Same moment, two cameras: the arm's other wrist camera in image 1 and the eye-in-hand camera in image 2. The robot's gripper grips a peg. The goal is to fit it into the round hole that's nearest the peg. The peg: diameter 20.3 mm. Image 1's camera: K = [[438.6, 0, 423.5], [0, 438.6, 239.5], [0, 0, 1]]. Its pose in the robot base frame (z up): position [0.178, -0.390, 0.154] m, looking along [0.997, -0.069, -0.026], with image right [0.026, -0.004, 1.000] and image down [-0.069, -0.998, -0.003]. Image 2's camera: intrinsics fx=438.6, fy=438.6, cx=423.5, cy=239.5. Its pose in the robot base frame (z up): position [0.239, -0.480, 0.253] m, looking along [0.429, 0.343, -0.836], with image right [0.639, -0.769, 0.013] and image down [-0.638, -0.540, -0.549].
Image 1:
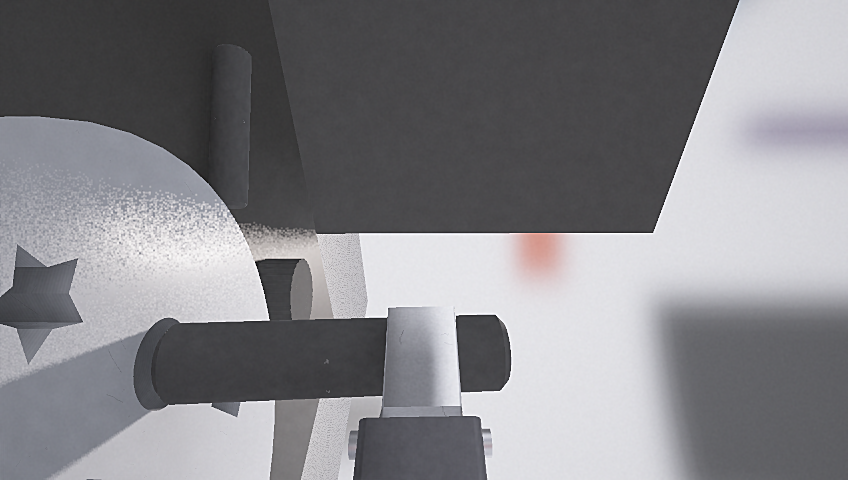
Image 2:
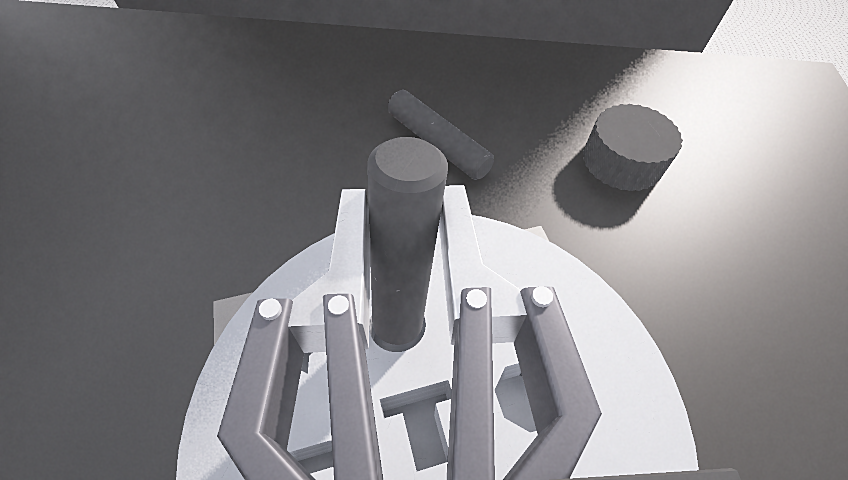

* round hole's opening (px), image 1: (164, 363)
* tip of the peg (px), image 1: (168, 363)
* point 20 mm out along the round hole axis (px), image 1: (240, 363)
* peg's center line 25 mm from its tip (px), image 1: (267, 359)
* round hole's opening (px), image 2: (397, 324)
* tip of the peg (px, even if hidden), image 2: (397, 323)
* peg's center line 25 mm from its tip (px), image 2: (399, 291)
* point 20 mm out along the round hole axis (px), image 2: (395, 303)
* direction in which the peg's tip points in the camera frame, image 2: [-0.08, 0.62, 0.78]
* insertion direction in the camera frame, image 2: [-0.01, 0.55, 0.84]
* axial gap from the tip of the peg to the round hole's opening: 1.0 mm
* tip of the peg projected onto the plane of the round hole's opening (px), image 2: (397, 324)
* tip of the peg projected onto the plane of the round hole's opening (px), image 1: (164, 363)

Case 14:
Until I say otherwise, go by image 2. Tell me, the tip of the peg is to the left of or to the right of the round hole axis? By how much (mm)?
0.1 mm right

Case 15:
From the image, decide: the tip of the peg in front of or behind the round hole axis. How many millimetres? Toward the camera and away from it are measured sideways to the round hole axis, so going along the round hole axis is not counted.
0.0 mm

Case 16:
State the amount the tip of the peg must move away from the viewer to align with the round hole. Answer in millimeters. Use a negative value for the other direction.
0.0

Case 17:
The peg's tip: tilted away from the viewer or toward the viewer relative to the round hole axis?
toward

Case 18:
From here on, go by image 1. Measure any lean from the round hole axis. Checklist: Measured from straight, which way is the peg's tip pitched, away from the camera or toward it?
The tip is pitched 6° toward the camera.

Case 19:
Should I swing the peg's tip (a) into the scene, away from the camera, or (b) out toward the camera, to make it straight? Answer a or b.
a
